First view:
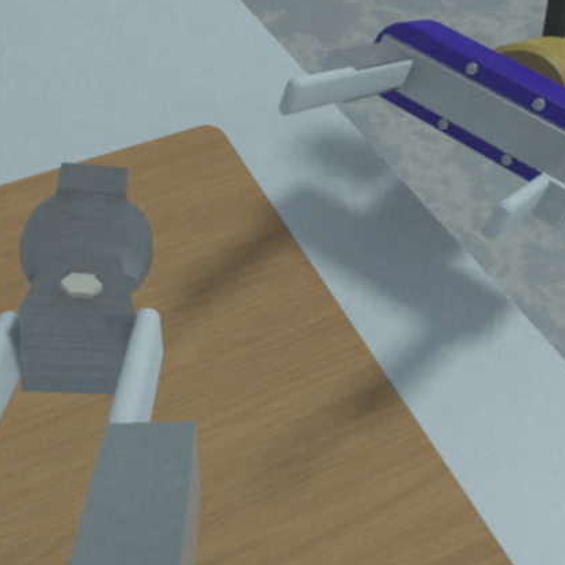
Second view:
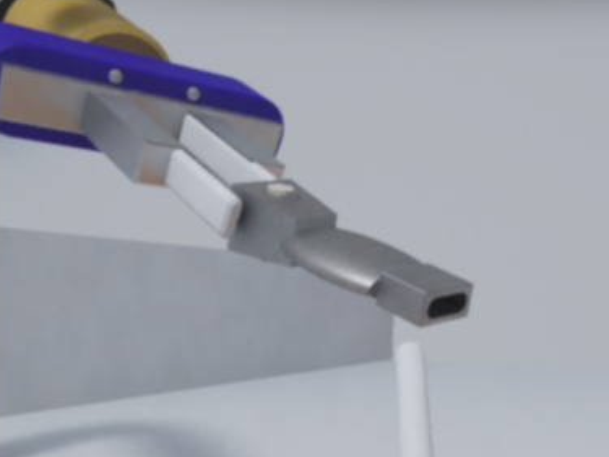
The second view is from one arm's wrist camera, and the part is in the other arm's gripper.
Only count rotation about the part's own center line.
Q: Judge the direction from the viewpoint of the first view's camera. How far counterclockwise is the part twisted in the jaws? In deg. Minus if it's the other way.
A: -10
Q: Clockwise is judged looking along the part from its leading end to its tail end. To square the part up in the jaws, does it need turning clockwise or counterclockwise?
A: clockwise
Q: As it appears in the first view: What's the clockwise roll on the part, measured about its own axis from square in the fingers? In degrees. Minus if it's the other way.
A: 10
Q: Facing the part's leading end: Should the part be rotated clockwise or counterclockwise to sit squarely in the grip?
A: clockwise
